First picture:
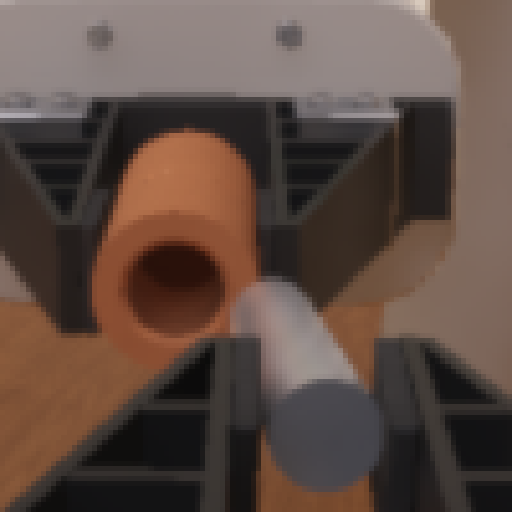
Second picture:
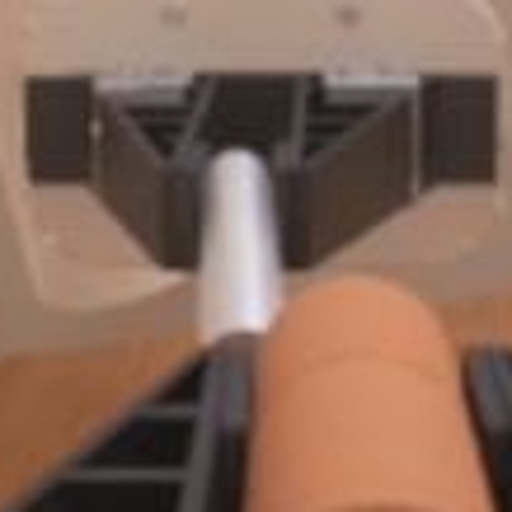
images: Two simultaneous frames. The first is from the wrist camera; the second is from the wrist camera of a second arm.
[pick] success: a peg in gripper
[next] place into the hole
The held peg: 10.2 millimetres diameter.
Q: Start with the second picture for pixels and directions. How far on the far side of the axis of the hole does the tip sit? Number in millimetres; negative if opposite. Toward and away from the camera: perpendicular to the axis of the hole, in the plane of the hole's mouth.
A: 2.1
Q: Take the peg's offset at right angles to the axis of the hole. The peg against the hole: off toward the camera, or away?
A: away
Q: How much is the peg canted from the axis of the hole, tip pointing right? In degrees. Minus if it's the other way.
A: 4
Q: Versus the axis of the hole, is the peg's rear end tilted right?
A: No
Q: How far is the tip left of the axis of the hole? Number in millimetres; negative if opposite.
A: 11.9
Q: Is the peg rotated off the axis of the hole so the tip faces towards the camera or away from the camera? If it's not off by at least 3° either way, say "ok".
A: Away
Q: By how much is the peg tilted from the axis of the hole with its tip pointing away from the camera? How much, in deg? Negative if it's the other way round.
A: 8
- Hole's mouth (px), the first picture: (175, 292)
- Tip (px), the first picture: (271, 320)
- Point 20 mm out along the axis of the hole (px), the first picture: (168, 344)
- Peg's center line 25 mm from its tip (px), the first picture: (291, 362)
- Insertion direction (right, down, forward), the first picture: [-0.02, -0.33, 0.94]
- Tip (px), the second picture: (245, 368)
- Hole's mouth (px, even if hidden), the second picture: (353, 369)
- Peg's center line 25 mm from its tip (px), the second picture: (240, 273)
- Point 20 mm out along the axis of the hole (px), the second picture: (347, 308)
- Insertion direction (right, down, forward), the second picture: [0.01, 0.37, -0.93]
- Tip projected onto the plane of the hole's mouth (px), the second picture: (243, 386)
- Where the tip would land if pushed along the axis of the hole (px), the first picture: (270, 307)
